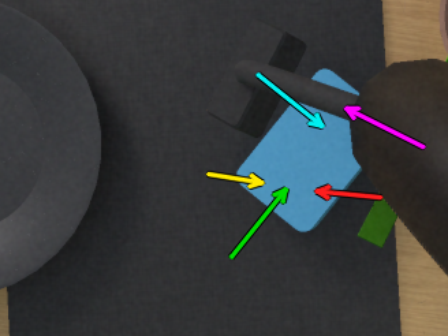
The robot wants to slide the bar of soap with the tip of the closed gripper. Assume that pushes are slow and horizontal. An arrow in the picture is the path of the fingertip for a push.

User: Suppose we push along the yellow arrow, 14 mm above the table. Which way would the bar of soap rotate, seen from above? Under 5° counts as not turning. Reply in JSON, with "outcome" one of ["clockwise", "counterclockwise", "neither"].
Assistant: {"outcome": "counterclockwise"}
